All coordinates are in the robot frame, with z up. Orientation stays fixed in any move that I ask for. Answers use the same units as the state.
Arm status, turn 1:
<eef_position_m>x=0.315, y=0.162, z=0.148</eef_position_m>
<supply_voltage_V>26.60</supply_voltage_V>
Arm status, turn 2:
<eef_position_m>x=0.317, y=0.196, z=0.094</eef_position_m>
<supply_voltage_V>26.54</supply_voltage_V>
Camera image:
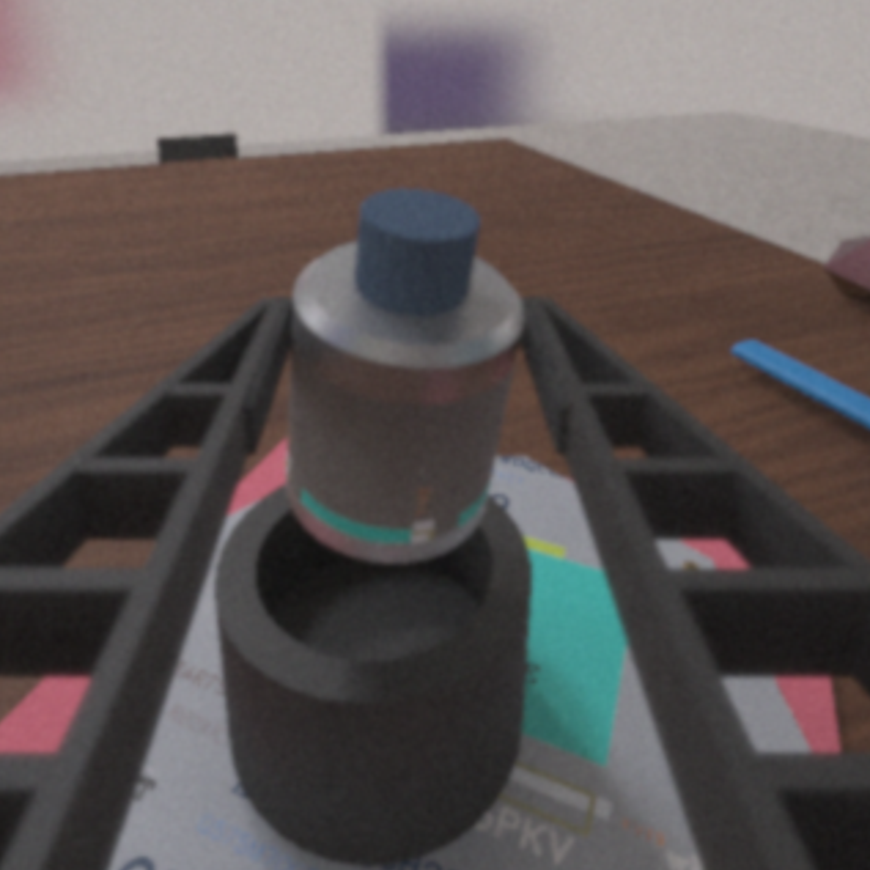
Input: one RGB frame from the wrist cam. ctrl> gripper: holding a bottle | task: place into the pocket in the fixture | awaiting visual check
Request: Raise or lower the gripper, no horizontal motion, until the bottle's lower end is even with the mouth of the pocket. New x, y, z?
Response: x=0.317, y=0.196, z=0.077
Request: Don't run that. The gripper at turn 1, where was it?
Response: x=0.315, y=0.162, z=0.148
